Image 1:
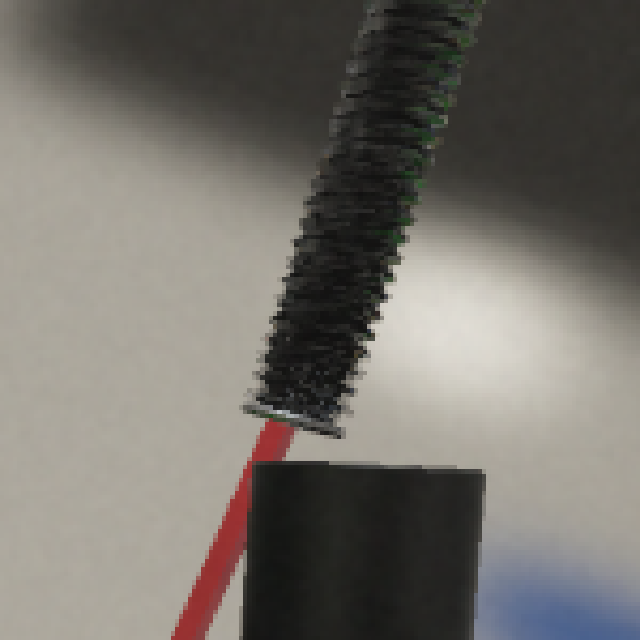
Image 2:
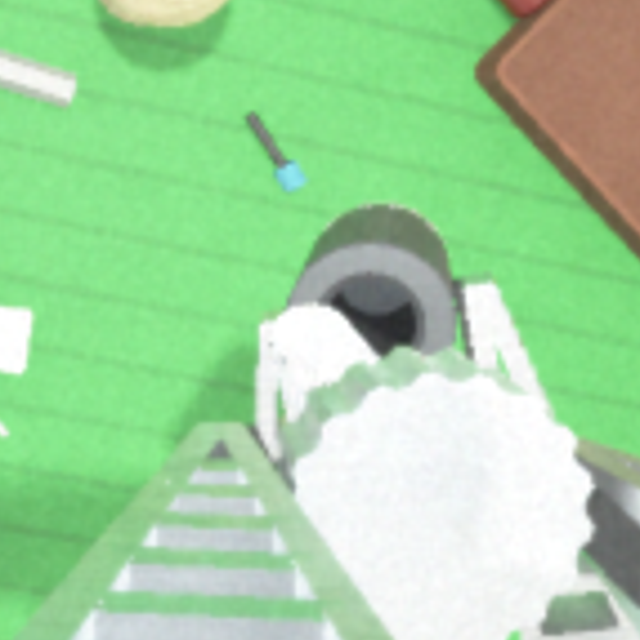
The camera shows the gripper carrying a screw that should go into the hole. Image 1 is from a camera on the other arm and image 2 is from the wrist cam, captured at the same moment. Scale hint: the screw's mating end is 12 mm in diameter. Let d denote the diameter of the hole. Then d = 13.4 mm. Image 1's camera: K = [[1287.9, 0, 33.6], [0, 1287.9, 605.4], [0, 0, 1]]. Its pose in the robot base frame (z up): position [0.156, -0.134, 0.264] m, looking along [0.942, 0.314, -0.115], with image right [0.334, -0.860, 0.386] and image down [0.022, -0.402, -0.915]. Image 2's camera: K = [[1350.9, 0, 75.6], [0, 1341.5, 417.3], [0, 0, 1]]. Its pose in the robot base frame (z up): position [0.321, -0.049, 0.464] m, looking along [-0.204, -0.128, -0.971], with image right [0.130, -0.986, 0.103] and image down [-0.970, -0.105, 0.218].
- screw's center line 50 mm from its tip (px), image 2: (383, 449)
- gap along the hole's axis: 3.9 mm
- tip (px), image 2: (307, 343)
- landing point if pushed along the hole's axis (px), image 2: (310, 337)
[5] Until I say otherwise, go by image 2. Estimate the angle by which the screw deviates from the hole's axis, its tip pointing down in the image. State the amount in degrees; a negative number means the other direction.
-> -0.4
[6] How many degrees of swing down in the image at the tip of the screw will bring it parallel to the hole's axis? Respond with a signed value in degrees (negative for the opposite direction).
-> 0.4
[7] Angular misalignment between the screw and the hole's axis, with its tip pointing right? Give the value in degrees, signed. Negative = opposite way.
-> -13.7
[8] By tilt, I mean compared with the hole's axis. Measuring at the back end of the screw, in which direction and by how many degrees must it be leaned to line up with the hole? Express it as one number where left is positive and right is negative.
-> +13.7°
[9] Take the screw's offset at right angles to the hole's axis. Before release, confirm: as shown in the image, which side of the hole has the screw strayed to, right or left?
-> Left
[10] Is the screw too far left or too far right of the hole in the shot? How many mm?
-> Left, 8.3 mm
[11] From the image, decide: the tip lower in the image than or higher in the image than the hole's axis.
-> lower
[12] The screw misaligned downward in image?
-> Yes
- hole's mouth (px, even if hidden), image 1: (366, 465)
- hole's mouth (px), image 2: (368, 327)
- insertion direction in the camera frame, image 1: [-0.05, 0.99, 0.10]
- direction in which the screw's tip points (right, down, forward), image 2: [0.00, -0.28, 0.96]
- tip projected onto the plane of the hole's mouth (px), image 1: (289, 461)
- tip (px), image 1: (291, 425)
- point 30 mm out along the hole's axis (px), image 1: (388, 183)
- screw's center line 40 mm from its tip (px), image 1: (410, 50)
